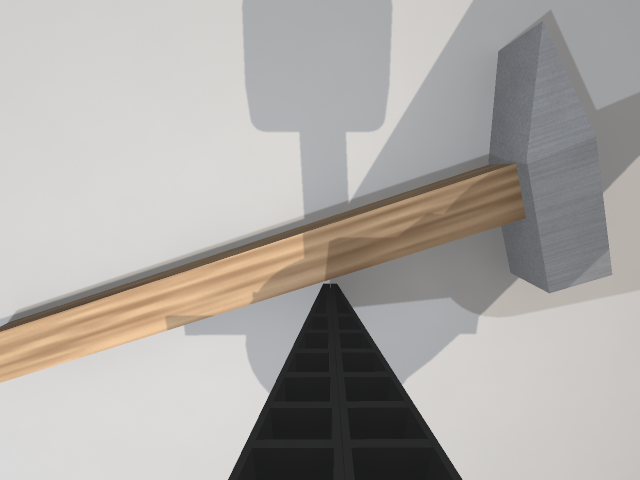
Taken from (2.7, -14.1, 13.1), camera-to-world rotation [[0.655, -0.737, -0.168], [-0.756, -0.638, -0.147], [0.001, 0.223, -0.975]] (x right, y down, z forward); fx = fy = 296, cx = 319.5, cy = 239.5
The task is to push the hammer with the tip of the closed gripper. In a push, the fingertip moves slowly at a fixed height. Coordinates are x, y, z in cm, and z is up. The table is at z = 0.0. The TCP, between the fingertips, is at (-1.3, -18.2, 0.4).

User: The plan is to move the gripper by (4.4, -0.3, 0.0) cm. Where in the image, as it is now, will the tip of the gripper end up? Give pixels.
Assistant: (401, 232)

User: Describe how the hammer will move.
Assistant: It slides, and turns clockwise by about 15° (seen from above).
